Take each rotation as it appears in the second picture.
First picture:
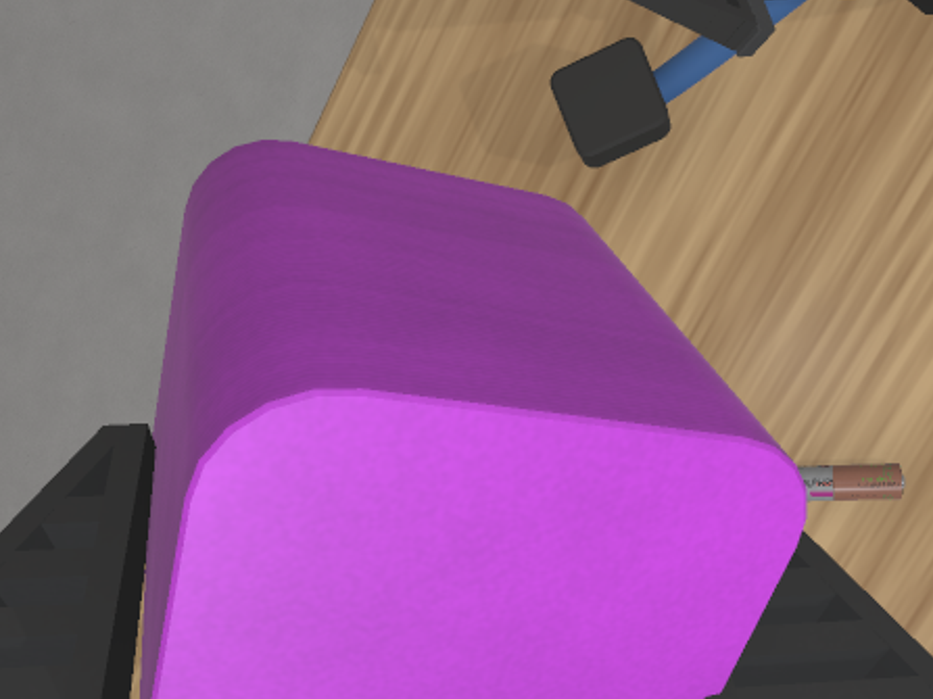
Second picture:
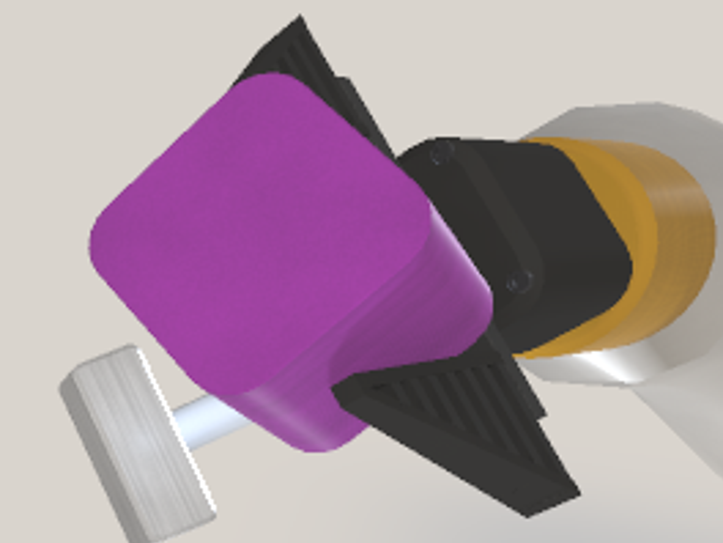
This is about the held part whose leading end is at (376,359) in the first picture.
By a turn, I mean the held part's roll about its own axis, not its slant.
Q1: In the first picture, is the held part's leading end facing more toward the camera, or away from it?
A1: Away
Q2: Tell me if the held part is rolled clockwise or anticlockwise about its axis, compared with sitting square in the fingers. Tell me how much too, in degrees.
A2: 15 deg anticlockwise
